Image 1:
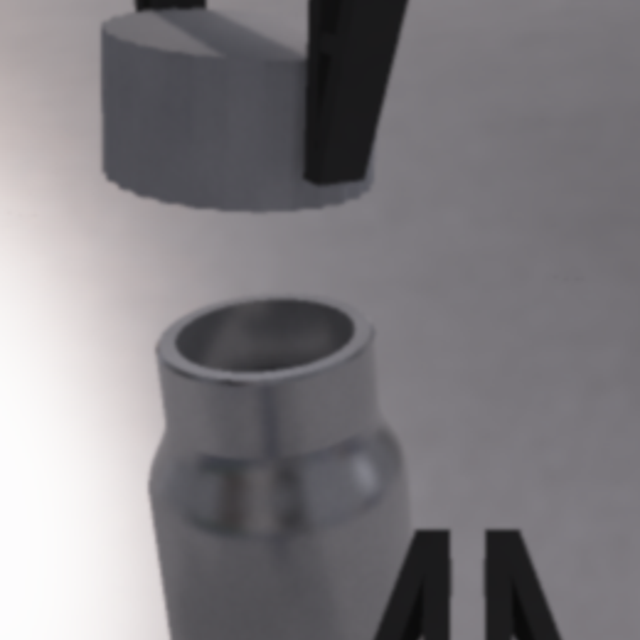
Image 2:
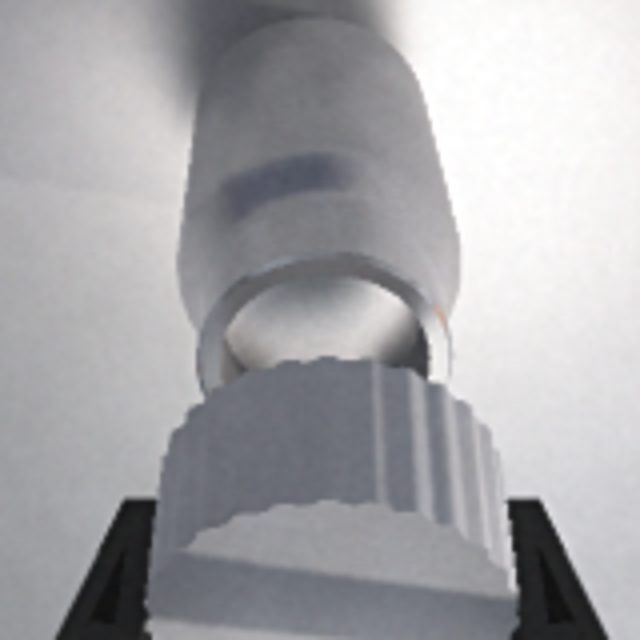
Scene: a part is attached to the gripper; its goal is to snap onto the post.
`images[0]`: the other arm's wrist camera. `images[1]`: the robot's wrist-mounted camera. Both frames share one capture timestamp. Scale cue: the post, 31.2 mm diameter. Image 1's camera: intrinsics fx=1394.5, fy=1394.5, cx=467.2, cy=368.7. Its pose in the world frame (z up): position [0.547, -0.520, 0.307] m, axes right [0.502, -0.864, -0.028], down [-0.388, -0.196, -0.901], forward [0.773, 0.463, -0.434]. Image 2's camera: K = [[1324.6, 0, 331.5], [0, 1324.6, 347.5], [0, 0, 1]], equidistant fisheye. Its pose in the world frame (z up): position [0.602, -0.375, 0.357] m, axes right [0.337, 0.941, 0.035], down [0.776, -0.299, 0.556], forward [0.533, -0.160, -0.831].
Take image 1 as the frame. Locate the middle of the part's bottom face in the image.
(240, 173)

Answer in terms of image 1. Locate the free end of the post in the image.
(265, 333)

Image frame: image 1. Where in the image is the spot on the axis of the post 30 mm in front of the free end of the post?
(245, 128)

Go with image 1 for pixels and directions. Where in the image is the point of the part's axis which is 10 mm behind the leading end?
(241, 99)

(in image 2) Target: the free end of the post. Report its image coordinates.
(325, 366)

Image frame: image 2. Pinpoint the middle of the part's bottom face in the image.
(331, 484)

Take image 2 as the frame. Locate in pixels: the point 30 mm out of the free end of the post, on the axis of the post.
(334, 532)

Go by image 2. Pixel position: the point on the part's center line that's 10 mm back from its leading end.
(331, 557)

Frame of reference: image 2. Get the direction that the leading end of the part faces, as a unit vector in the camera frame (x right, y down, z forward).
[0.00, -0.65, 0.76]

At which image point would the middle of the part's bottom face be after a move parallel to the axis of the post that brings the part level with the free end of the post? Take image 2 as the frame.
(324, 355)

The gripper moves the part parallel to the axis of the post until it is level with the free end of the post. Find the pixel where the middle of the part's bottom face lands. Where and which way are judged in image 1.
(256, 336)

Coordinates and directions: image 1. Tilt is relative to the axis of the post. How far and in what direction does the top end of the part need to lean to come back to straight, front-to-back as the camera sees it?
2° toward the camera

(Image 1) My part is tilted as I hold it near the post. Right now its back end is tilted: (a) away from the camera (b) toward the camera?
a

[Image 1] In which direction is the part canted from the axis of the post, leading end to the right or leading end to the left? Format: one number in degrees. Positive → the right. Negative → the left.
-7

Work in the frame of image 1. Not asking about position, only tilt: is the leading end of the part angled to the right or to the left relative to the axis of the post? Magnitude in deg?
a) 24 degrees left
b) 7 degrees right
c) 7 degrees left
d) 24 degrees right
c
